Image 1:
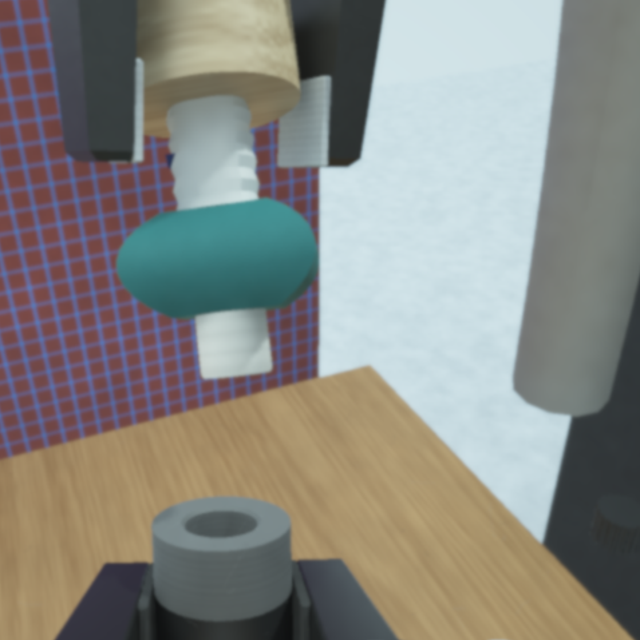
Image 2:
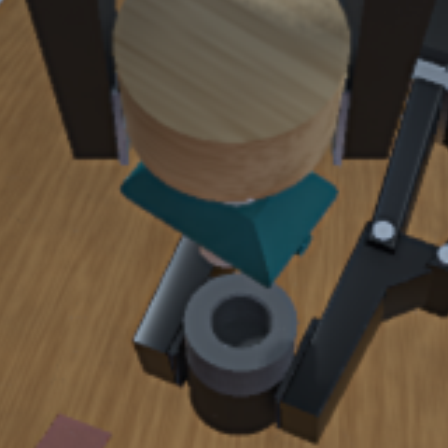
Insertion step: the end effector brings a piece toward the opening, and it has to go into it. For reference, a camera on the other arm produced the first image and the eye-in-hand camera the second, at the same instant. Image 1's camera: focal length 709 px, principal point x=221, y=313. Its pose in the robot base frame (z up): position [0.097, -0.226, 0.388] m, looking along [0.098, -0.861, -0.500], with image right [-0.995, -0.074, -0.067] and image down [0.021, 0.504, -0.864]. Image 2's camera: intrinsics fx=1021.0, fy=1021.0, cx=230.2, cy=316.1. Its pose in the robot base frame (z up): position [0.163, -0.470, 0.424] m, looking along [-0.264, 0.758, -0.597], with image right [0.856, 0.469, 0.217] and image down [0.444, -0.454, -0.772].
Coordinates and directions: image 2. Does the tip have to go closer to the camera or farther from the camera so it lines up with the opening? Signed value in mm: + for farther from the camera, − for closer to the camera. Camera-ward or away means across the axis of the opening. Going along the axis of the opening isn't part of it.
-2.3
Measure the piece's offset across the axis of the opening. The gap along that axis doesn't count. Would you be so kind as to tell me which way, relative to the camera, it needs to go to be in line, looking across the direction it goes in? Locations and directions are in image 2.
Toward the camera
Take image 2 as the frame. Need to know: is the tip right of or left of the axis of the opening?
left
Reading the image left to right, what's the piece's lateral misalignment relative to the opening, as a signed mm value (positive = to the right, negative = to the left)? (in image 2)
-2.7 mm
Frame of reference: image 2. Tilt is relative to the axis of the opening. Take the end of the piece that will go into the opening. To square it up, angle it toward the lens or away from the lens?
Toward the lens
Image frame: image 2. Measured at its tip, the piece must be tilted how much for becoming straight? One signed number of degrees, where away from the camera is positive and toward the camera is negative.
-9.7°
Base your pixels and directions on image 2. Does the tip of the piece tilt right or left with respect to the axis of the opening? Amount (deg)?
left, 0.5°
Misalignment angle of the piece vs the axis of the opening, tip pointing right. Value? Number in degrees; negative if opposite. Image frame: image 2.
-0.5
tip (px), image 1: x=237, y=374
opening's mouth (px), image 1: x=221, y=521
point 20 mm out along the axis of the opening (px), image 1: x=217, y=404
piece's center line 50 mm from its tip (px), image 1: x=204, y=75
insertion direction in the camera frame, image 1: [0.03, 0.99, 0.10]
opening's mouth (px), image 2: x=240, y=320
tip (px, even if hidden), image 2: x=228, y=240
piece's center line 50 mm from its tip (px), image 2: x=230, y=84
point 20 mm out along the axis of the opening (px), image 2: x=242, y=266
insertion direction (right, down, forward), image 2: [0.00, 0.52, 0.86]
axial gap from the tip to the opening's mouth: 25.1 mm
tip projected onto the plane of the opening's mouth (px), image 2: x=228, y=310
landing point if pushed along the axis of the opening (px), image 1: x=241, y=522
